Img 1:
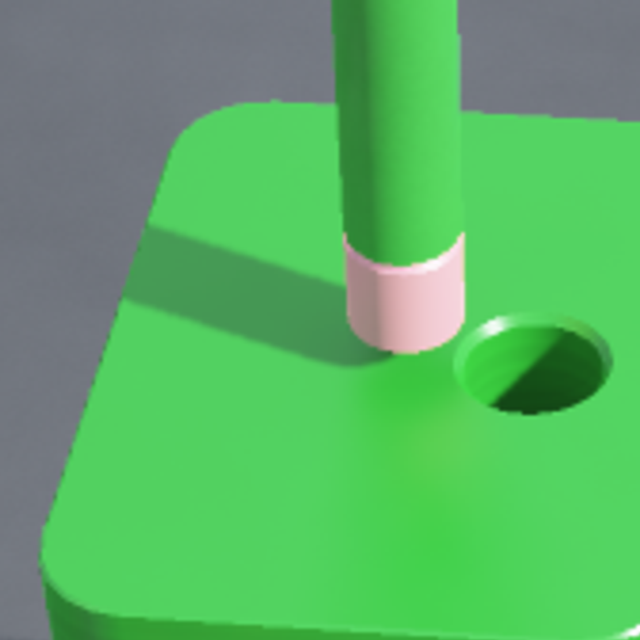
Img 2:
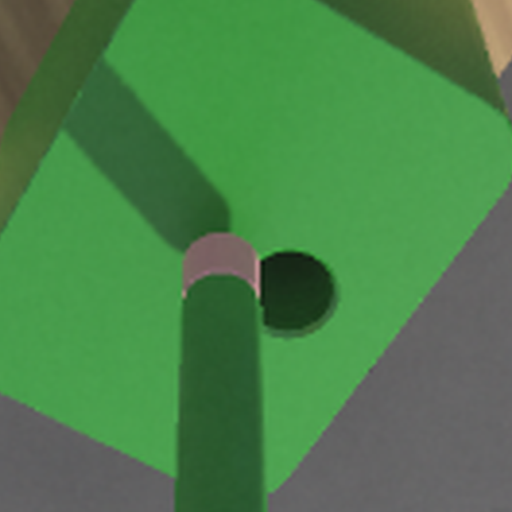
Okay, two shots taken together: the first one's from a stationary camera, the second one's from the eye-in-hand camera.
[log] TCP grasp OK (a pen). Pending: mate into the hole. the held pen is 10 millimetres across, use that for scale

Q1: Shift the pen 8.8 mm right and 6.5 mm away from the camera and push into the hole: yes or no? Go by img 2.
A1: No. Swing the pen's rear end 3.8° towards the camera, pivoting on its leading end. Then make that move, and slide it straight in.
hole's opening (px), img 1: (533, 362)
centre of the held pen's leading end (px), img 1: (406, 321)
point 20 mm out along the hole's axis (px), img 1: (523, 175)
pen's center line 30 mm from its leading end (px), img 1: (395, 43)
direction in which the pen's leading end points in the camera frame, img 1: [-0.04, 0.68, 0.73]
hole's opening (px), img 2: (288, 294)
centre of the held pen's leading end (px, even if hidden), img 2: (221, 262)
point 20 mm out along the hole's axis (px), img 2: (292, 371)
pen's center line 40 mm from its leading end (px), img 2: (221, 449)
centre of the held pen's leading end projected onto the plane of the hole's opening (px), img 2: (221, 251)
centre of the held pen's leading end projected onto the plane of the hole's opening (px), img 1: (408, 348)
